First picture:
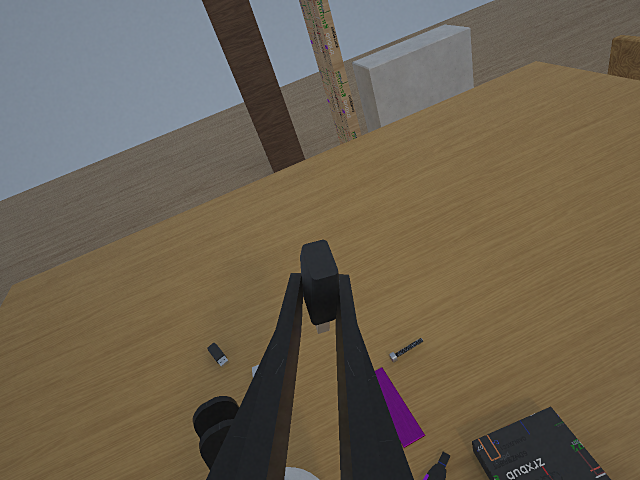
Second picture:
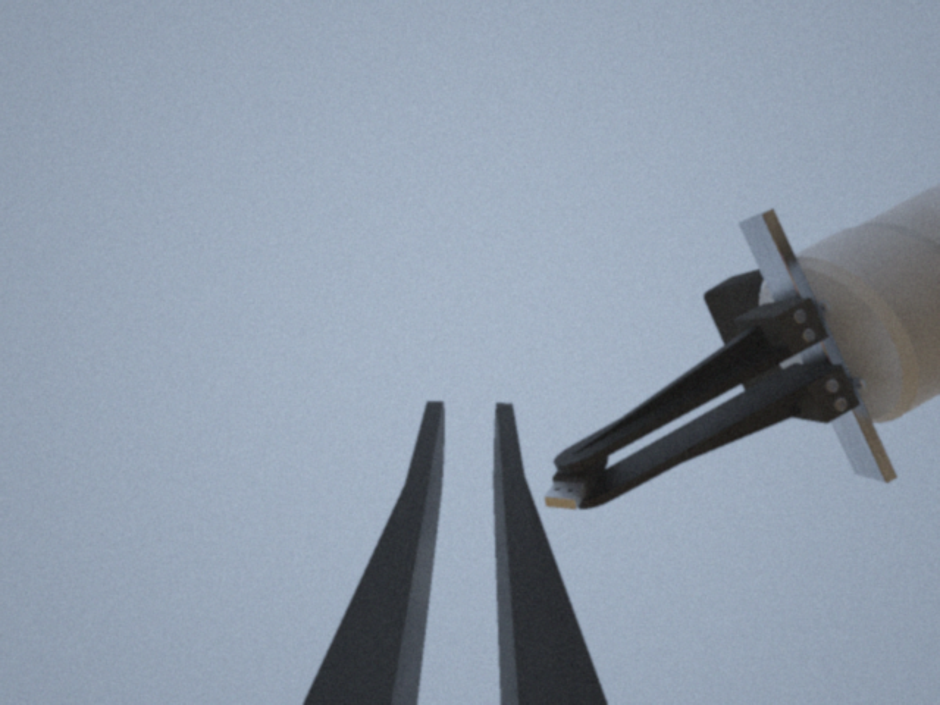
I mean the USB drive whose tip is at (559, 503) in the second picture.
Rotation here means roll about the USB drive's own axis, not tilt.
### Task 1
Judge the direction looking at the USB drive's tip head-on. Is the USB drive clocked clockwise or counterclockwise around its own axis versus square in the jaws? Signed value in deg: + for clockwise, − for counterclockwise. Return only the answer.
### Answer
19
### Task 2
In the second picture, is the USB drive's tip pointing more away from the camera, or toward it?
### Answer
toward
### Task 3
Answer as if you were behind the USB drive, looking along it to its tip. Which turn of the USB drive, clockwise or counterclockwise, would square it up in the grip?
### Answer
clockwise
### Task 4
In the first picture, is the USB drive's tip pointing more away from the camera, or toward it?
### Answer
away
